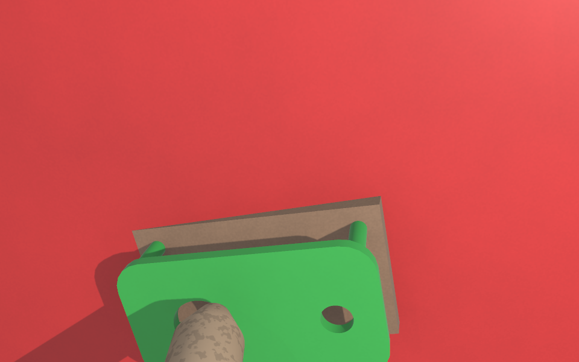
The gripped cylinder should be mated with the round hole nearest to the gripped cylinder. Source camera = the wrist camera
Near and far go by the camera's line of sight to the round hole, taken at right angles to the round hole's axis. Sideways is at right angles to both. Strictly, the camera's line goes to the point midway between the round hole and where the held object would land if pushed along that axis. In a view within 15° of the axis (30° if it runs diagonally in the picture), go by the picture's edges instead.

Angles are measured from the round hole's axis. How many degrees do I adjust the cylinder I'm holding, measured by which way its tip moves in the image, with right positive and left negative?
8°

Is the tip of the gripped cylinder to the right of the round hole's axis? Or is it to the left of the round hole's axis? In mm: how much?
1.3 mm right

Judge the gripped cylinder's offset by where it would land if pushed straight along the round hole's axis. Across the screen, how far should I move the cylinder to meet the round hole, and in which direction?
1.3 mm to the left

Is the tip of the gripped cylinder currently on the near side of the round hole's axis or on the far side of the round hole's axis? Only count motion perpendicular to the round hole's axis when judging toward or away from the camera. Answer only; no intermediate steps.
near side

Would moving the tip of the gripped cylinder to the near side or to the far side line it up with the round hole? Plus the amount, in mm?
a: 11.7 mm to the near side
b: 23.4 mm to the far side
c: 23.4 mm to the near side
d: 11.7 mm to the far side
d

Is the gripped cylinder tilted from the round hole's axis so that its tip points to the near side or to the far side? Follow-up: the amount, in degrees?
5° to the far side

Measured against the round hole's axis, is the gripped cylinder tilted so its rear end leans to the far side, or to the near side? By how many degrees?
5° to the near side
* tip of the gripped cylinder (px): (214, 316)
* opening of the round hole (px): (203, 327)
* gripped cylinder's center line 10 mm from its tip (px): (209, 340)
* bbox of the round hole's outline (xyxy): [173, 300, 234, 352]
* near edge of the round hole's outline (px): (214, 304)
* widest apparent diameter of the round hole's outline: 63 px
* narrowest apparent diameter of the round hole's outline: 48 px
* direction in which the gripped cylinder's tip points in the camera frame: [0.00, -0.38, 0.93]
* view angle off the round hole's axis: 43°
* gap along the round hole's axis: 7.2 mm
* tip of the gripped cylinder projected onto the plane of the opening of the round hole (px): (221, 300)
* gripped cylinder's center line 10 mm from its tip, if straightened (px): (202, 341)
